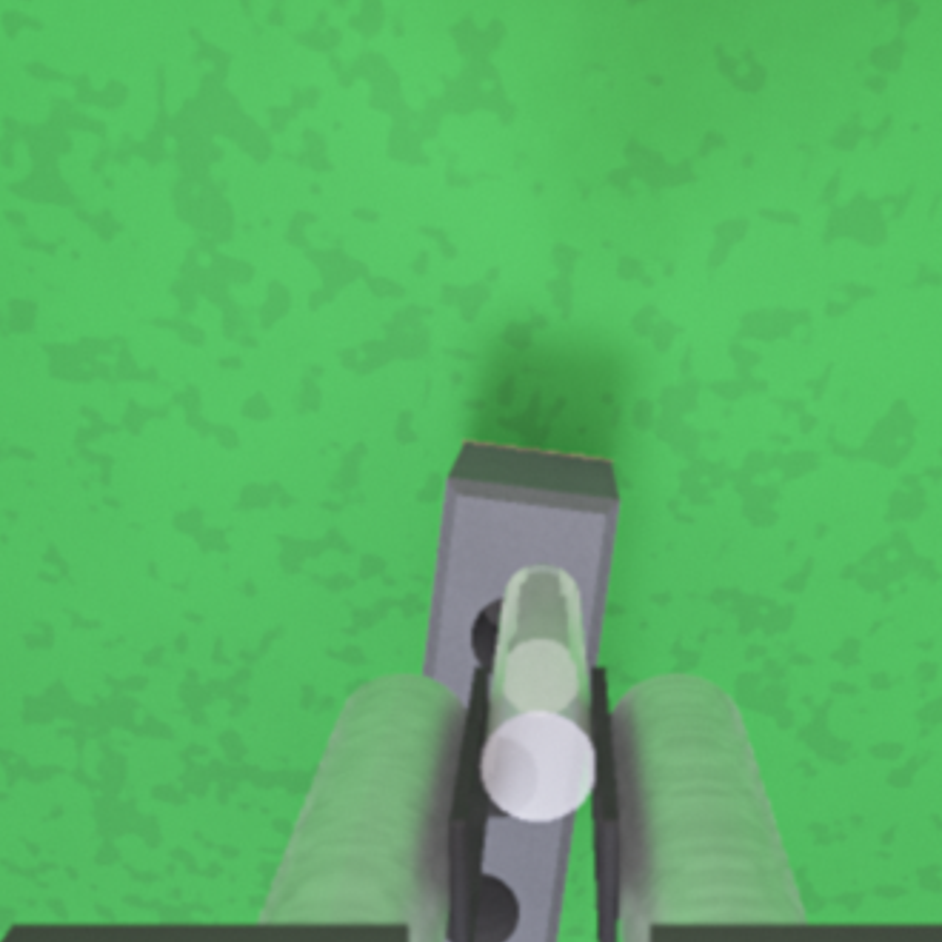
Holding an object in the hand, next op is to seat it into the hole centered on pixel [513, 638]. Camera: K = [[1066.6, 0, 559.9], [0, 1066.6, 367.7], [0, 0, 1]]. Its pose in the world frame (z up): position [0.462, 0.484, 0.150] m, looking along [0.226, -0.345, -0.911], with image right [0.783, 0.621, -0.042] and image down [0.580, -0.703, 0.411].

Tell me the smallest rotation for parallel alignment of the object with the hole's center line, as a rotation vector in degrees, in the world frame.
[1, 0, 0]

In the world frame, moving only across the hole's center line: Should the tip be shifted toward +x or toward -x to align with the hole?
+x

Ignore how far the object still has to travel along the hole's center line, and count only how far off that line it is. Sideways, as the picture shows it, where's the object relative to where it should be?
Too far right

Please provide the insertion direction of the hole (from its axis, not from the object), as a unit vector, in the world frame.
[0.16, -0.27, -0.95]

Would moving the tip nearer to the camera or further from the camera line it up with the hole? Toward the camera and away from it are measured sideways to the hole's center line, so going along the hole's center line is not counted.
Further

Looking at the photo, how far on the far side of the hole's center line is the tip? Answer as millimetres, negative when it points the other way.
-13

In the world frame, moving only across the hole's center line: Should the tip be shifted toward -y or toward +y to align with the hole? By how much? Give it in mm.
-y, 12 mm
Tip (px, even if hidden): (541,598)
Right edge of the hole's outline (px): (557,642)
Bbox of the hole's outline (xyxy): [470, 596, 557, 680]
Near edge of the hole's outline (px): (517,596)
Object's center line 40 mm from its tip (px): (538,764)
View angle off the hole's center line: 21°
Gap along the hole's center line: 22 mm
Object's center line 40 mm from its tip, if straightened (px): (532,767)
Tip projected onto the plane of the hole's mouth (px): (544,546)
